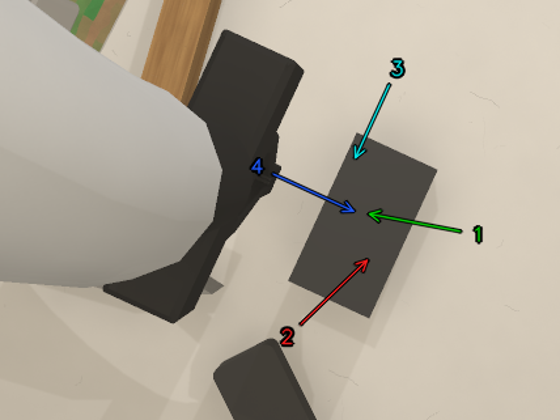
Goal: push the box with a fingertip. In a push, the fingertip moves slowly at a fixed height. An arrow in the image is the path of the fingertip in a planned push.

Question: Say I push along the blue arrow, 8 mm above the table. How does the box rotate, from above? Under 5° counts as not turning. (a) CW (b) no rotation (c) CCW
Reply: b

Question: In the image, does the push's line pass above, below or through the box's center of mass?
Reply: Through it

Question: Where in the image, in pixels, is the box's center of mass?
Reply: (365, 221)
